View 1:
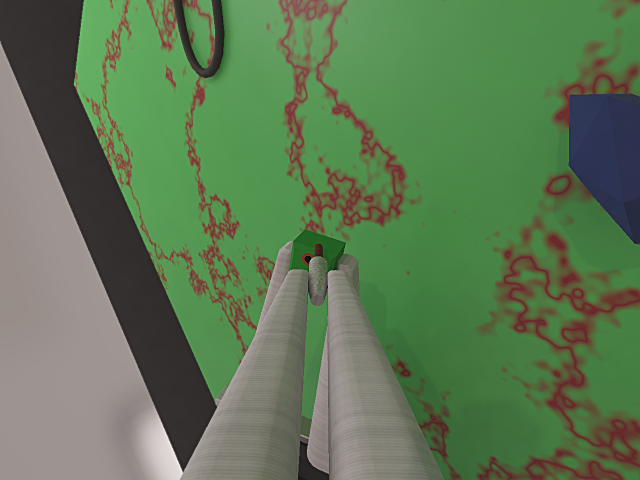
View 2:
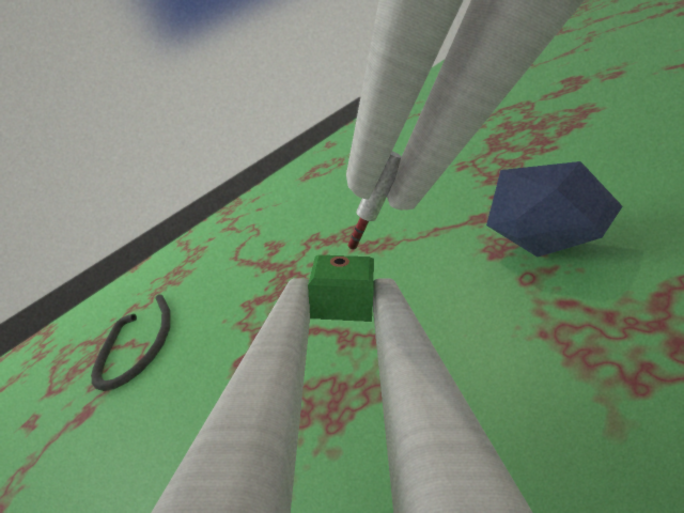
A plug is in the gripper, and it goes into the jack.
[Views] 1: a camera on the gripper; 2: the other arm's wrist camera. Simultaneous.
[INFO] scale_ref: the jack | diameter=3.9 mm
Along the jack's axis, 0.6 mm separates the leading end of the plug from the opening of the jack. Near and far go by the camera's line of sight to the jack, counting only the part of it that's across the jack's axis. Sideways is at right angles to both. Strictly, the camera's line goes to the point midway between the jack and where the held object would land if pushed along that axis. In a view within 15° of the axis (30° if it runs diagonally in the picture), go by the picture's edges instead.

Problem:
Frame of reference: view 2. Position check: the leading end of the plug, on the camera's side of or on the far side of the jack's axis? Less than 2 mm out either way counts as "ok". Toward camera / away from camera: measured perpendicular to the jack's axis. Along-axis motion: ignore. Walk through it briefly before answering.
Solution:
View 2: leading end at (351, 247), jack at (339, 261)
View 1: leading end at (318, 246), jack at (308, 259)
Let g be the gap along the axis, d the offset away from view 2's camera, and s the offset to the right in view 2
s ≈ 4.2 mm
In view 2 it looks 5.0 mm out along the axis: 0.84 g + 0.55 d - 0.01 s = 5.0
In view 1 it looks -7.2 mm out along the axis: 0.59 g - 0.71 d - 0.39 s = -7.2
Solving: g = 0.6 mm, d = 8.3 mm
So: Far side
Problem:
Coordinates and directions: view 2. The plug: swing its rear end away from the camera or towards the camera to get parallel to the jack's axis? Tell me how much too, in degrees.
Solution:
Away, 2°
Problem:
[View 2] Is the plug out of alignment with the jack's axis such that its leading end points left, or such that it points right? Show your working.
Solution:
Leading end at (351, 247)
30 mm back along its center line: (385, 173)
If it were straight, that would be at (352, 167)
The difference has a component of 32.7 px right
At about 3.12 px/mm, that's 32.7 / 3.12 = 10.5 mm
Its rear end leans asin(10.5 / 30) = 20° that way, so its leading end points left
So: Left
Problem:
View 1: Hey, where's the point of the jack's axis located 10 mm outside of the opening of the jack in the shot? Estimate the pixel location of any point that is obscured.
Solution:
(299, 270)
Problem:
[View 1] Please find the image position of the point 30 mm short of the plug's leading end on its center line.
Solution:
(317, 288)
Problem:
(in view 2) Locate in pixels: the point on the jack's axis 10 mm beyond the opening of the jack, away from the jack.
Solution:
(339, 236)
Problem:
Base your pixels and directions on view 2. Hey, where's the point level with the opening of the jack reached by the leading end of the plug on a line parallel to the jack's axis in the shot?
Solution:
(351, 248)
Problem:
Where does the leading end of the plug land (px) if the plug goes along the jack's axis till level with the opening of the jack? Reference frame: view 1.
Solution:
(319, 245)
